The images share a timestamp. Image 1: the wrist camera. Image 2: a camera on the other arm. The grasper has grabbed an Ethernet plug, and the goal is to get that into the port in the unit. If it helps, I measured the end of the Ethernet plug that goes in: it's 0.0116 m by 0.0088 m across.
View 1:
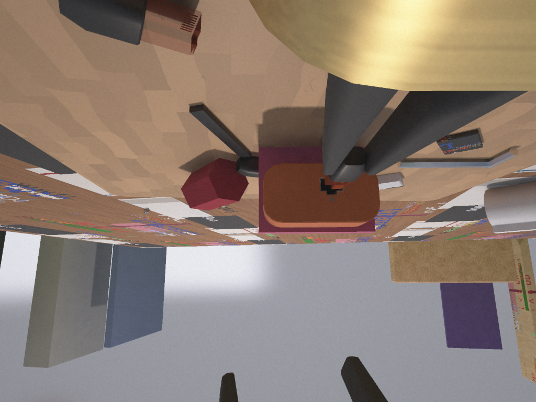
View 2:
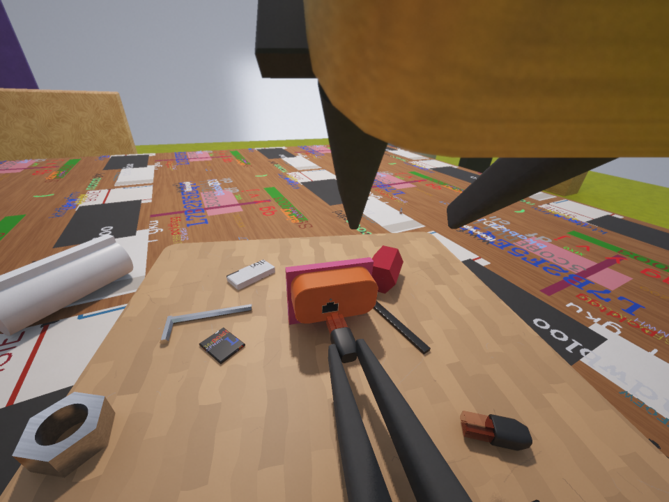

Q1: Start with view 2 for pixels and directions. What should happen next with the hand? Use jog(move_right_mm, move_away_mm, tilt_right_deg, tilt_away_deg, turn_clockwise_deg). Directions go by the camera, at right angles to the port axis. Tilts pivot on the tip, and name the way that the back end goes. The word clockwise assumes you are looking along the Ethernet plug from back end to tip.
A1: jog(0.0, -0.1, 0, 0, 0)
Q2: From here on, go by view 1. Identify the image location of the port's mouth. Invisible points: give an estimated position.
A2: (331, 184)
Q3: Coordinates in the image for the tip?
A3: (335, 178)
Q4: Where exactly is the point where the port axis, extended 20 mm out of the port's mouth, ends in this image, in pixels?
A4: (339, 173)
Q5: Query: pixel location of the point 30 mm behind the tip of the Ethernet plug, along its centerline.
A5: (350, 159)
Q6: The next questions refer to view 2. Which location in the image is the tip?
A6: (334, 318)
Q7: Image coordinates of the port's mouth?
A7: (330, 308)
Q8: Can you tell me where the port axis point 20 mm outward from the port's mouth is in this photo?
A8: (337, 327)
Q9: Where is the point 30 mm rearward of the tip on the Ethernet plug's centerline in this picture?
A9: (347, 351)
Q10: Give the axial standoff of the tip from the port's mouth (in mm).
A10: 10.8 mm
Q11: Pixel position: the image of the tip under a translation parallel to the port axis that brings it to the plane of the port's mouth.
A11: (330, 308)
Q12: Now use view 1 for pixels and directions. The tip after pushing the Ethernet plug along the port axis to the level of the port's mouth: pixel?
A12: (331, 184)
